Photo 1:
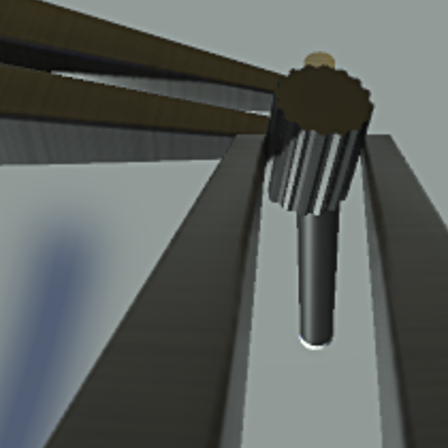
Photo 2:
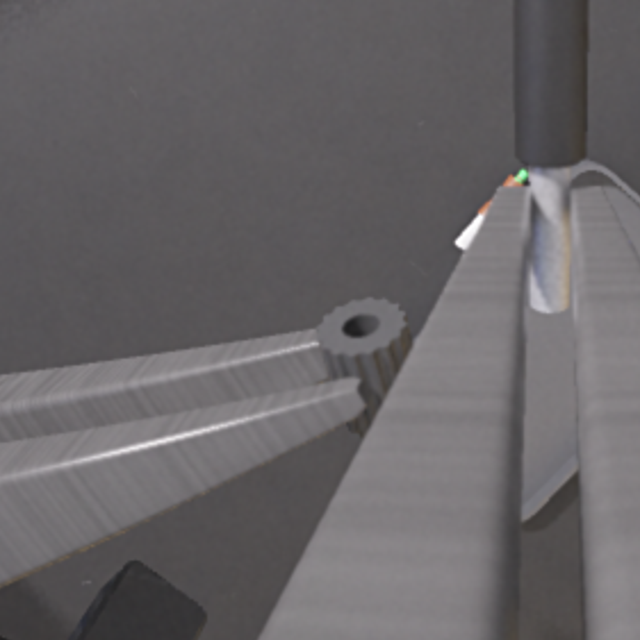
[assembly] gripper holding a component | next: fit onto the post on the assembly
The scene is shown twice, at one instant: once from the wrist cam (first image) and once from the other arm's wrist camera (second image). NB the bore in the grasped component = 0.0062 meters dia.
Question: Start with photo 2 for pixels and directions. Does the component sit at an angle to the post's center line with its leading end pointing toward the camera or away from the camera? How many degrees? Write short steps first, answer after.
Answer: Leading end at (360, 325)
10 mm back along its center line: (374, 372)
If it were straight, that would be at (366, 378)
The difference has a component of 4.6 px away from the camera
At about 3.34 px/mm, that's 4.6 / 3.34 = 1.4 mm
Its back end leans asin(1.4 / 10) = 8° that way, so its leading end points toward the camera
Answer: Toward, 8°
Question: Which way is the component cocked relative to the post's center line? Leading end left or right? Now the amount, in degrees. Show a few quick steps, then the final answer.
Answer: Leading end at (360, 325)
10 mm back along its center line: (374, 372)
If it were straight, that would be at (366, 378)
The difference has a component of 7.6 px right
At about 6.1 px/mm, that's 7.6 / 6.1 = 1.2 mm
Its back end leans asin(1.2 / 10) = 7° that way, so its leading end points left
Answer: Left, 7°
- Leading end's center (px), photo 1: (304, 179)
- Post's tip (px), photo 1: (319, 63)
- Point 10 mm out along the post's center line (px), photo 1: (319, 25)
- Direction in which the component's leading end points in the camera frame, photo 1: [-0.14, 0.73, 0.67]
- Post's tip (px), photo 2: (550, 303)
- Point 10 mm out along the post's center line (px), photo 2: (550, 358)
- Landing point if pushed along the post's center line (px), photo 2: (358, 300)
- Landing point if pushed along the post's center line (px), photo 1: (304, 195)
